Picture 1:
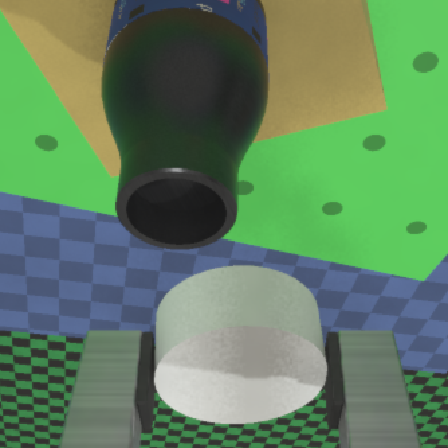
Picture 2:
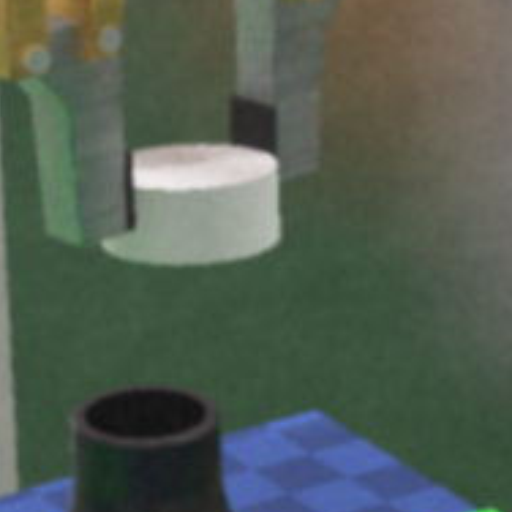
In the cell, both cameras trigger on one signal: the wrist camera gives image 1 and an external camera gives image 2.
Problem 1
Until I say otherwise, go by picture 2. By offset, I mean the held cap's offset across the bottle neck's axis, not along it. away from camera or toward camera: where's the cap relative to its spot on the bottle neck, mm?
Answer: away from camera, 9.6 mm
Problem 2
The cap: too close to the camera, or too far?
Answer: Too far
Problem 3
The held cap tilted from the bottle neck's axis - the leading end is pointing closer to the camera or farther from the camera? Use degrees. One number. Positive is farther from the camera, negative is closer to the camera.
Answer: -5
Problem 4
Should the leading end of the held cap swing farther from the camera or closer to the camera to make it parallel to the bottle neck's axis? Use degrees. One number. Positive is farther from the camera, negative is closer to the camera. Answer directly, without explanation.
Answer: 5
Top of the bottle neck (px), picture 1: (176, 213)
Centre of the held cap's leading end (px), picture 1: (237, 318)
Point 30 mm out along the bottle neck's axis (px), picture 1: (168, 333)
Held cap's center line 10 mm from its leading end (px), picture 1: (240, 363)
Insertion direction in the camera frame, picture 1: [0.00, -0.77, 0.64]
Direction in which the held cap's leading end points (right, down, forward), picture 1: [-0.06, -0.71, 0.70]
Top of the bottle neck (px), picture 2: (145, 413)
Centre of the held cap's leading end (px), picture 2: (190, 241)
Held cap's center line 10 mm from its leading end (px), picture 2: (188, 184)
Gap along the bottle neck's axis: 27.9 mm
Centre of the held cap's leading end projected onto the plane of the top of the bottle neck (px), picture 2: (195, 389)
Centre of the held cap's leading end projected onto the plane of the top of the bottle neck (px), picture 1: (237, 208)
